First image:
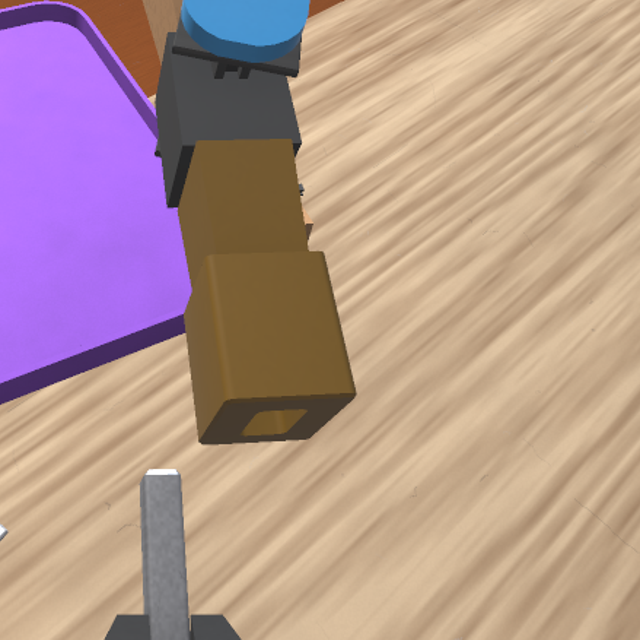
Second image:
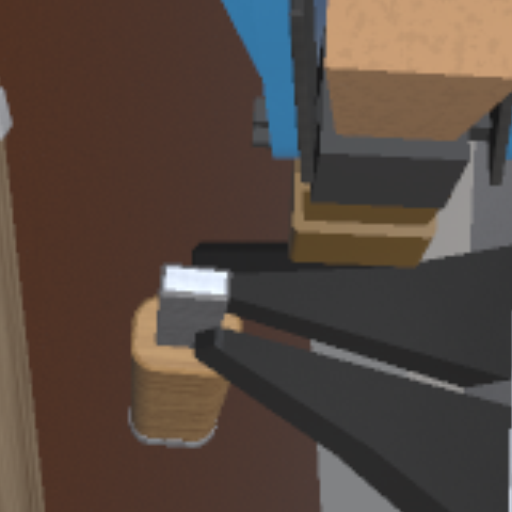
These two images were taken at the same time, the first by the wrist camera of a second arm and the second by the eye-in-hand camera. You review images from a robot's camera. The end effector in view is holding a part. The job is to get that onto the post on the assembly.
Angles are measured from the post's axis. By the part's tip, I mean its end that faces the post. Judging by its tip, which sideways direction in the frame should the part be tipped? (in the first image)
Left
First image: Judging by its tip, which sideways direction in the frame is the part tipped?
Right
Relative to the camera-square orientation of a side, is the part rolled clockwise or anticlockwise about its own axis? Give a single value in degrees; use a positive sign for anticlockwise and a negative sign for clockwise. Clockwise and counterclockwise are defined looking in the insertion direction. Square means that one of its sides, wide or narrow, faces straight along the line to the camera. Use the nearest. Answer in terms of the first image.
15
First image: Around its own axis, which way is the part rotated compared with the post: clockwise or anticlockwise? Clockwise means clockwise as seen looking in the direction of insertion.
Anticlockwise
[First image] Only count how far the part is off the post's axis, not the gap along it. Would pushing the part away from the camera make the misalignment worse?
No
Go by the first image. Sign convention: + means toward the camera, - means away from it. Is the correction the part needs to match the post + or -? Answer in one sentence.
The correction is -.
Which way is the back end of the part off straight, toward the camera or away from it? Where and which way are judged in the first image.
Away from the camera, by 3°.
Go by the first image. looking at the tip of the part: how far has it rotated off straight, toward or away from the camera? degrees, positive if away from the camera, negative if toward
-3°
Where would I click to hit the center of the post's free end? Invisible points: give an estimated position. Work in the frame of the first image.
(159, 473)
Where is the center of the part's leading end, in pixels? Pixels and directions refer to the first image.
(272, 423)
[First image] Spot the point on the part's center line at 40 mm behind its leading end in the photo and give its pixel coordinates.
(214, 81)
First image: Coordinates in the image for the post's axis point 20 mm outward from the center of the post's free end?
(151, 299)
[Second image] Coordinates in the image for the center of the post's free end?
(195, 280)
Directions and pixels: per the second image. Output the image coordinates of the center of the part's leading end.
(354, 219)
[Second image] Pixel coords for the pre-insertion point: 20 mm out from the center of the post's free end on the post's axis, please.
(204, 229)
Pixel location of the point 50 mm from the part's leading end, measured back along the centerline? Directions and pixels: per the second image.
(406, 57)
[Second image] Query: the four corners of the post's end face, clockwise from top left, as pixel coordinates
(166, 266), (227, 272), (225, 295), (163, 289)
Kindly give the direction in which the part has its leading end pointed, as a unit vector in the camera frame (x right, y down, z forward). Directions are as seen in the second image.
[-0.08, 0.36, 0.93]
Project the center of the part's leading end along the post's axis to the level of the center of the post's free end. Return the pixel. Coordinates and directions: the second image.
(352, 224)
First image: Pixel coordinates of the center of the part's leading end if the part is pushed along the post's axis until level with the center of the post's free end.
(275, 445)
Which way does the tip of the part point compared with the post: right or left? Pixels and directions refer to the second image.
Right
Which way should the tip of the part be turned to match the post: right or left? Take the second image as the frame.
Left
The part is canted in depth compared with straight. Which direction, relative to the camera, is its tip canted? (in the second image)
Away from the camera
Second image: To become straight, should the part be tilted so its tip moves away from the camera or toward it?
It should be tilted so its tip moves toward the camera.
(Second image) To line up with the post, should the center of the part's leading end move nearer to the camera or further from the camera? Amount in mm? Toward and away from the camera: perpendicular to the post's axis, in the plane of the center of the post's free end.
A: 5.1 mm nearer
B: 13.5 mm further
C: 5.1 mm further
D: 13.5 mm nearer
D
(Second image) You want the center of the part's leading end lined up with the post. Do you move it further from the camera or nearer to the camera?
Nearer
